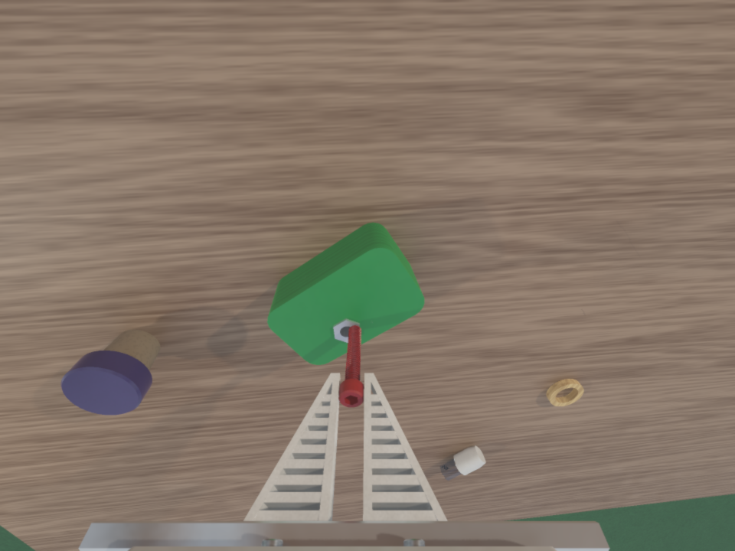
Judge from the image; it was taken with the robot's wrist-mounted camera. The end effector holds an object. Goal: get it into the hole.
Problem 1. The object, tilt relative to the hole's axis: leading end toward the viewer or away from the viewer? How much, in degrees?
away, 1°
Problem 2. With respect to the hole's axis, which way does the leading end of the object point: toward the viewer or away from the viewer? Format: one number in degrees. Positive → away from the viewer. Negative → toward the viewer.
1
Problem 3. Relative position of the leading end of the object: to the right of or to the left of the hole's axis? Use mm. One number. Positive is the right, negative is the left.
3.8
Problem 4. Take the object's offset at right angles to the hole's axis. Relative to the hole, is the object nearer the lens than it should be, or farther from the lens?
Nearer
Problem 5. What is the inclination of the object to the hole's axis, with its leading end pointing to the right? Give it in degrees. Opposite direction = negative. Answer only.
5
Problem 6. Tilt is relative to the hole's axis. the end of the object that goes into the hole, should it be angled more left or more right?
left
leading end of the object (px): (355, 329)
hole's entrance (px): (347, 331)
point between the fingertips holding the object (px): (352, 376)
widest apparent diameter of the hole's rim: 14 px
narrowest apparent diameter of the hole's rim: 11 px
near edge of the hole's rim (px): (346, 326)
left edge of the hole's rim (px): (339, 332)
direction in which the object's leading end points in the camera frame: [0.00, -0.49, 0.87]
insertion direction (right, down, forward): [-0.08, -0.51, 0.86]
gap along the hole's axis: 1.3 mm
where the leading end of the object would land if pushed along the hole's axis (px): (354, 328)
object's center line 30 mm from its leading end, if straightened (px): (359, 380)
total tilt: 5°
